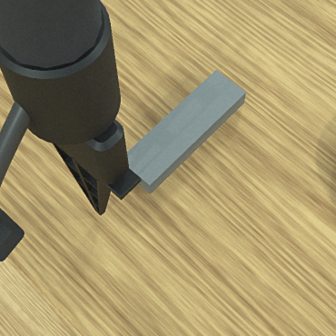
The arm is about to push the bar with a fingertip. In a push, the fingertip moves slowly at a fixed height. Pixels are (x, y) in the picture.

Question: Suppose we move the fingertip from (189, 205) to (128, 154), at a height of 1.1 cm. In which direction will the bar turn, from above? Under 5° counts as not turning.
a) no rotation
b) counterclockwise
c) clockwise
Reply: c
